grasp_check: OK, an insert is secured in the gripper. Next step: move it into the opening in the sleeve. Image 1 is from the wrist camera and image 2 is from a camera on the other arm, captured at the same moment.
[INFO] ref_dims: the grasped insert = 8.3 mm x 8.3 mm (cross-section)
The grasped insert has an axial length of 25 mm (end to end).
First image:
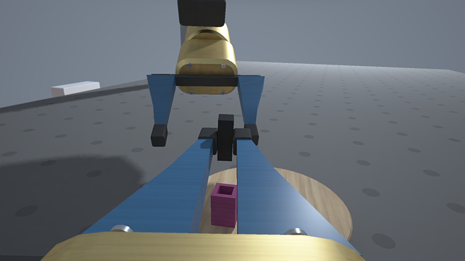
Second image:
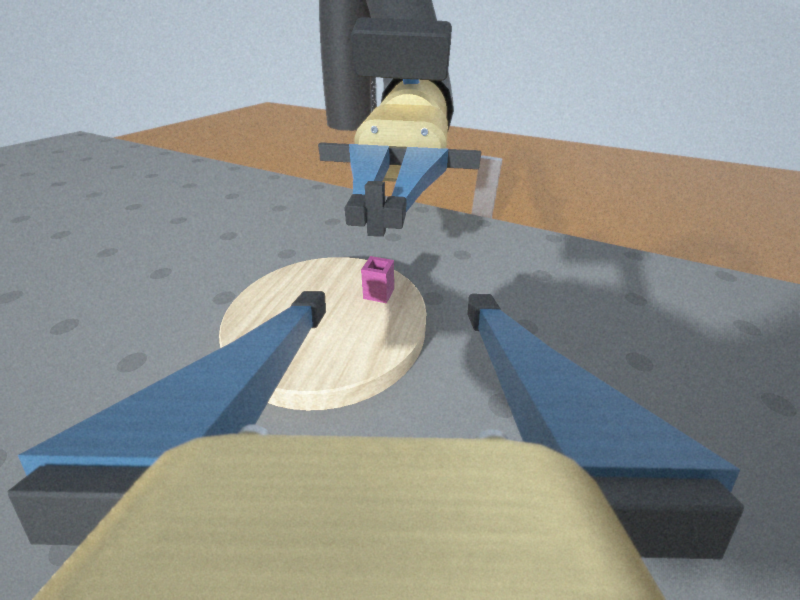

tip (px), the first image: (224, 157)
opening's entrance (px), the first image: (225, 190)
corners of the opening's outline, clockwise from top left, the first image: (219, 185), (234, 187), (231, 195), (216, 193)
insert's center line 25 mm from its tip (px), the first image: (226, 117)
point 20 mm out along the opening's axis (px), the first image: (225, 159)
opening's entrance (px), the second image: (377, 264)
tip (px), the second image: (377, 233)
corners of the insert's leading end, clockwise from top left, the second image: (370, 230), (386, 231), (383, 236), (367, 236)
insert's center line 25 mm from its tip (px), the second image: (374, 183)
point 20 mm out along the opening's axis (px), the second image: (376, 232)
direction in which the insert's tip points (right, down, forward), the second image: [0.00, 0.86, 0.51]
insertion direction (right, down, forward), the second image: [-0.02, 0.78, 0.62]
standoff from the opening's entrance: 20.4 mm
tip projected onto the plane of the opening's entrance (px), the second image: (378, 266)
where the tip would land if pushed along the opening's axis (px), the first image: (224, 188)
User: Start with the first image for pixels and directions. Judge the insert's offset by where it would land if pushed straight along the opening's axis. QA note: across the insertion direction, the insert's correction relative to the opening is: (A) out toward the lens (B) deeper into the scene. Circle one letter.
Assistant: A
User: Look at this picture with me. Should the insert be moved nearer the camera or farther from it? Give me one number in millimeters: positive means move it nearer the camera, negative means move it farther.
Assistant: +2.2 mm
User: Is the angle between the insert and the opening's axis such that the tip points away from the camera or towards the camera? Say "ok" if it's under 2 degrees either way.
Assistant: away
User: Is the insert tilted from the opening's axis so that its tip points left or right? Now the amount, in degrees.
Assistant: left, 1 degree
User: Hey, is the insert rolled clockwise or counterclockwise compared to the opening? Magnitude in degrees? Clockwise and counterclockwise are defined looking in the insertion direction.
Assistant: Hard to tell from this view: somewhere between 3 degrees clockwise and 25 degrees counterclockwise. I'd look again from closer, or from another side.
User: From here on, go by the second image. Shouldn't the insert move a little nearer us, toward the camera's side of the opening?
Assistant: No
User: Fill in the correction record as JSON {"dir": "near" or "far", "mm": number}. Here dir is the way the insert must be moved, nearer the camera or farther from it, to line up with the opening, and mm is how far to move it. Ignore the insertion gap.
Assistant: {"dir": "far", "mm": 2.2}
